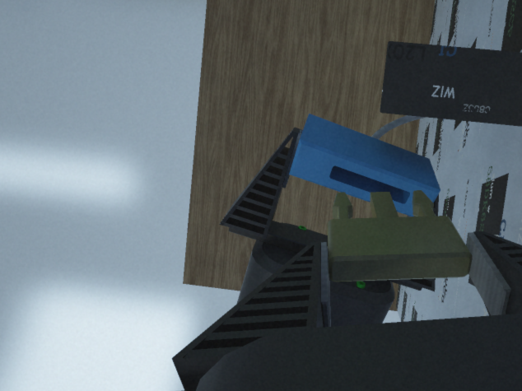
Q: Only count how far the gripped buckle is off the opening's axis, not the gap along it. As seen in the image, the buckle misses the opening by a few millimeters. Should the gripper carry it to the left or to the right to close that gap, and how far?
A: To the left, 3.4 mm
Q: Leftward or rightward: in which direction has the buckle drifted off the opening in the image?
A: Rightward
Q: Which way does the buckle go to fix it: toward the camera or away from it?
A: Away from the camera, 7.1 mm.
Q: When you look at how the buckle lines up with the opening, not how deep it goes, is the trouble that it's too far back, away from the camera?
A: No
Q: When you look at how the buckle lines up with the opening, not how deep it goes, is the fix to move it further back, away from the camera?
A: Yes
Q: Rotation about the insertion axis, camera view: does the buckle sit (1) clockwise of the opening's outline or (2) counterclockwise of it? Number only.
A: 2
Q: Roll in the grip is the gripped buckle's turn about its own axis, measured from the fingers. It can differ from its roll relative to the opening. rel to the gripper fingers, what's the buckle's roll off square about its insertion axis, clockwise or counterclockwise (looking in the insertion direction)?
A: clockwise
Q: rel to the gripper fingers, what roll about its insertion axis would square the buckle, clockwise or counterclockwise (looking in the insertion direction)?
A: counterclockwise
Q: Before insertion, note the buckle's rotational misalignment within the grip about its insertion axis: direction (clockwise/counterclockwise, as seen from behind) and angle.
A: Clockwise, 2.3°
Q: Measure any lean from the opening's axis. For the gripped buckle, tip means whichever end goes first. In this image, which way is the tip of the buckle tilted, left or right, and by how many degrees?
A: Left, 5.2 degrees
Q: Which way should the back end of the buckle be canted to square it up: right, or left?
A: It should be canted left.
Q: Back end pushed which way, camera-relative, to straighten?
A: Away from the camera.
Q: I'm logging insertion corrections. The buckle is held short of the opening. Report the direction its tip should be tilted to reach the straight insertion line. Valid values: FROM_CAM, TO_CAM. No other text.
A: TO_CAM
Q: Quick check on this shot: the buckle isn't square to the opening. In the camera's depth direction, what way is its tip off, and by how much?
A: Away from the camera, 2.9°
